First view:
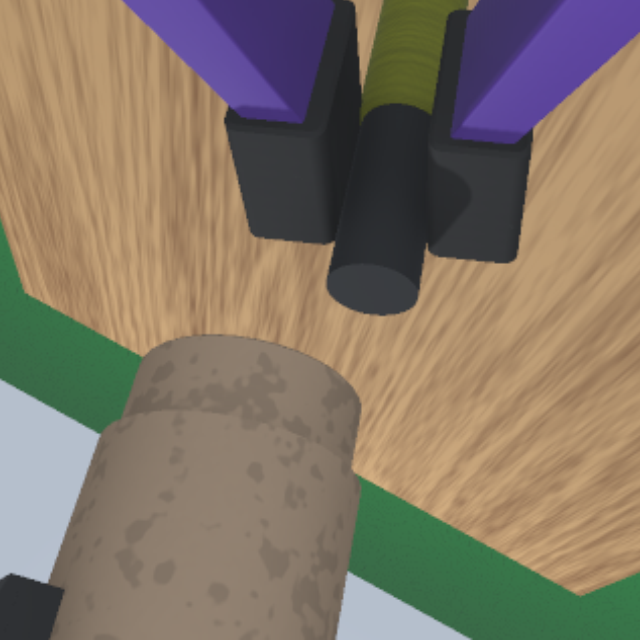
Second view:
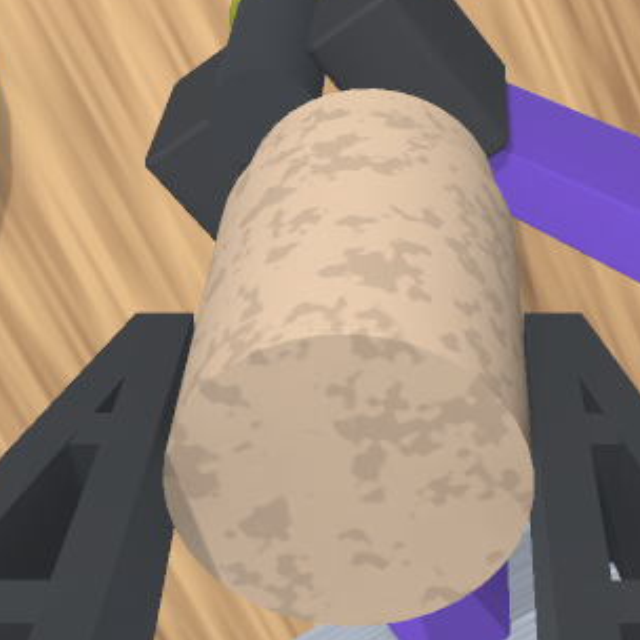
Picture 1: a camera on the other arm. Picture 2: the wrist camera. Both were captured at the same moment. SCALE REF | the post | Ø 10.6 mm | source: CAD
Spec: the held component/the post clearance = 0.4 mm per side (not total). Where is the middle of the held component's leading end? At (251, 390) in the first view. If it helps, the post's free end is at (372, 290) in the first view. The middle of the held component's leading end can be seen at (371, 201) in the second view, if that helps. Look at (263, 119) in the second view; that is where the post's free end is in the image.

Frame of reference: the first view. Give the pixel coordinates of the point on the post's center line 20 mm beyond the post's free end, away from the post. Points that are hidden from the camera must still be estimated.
(340, 460)
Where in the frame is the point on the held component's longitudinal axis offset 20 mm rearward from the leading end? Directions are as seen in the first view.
(195, 606)
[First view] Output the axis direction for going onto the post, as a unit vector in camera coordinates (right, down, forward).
[0.11, -0.76, 0.64]
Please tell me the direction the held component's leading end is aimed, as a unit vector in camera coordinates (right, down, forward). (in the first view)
[0.11, -0.76, 0.64]
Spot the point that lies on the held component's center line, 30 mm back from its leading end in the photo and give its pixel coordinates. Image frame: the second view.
(355, 408)
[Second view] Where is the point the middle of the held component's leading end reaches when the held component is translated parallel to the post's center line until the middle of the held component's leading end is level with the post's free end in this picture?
(377, 116)
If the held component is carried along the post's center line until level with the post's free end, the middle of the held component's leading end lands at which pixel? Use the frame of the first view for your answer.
(288, 249)
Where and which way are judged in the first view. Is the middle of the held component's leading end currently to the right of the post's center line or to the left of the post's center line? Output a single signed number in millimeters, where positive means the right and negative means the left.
-10.0
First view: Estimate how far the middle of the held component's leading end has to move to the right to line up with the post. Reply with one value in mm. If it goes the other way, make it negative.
10.0
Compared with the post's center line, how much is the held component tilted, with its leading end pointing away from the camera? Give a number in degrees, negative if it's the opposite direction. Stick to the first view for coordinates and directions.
0
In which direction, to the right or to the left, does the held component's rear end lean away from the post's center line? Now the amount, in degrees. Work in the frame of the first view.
0 deg
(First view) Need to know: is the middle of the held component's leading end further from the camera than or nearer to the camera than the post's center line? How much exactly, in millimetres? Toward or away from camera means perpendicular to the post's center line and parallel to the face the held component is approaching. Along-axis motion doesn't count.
nearer, 4.6 mm
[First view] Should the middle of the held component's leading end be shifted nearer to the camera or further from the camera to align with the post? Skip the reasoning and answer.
further
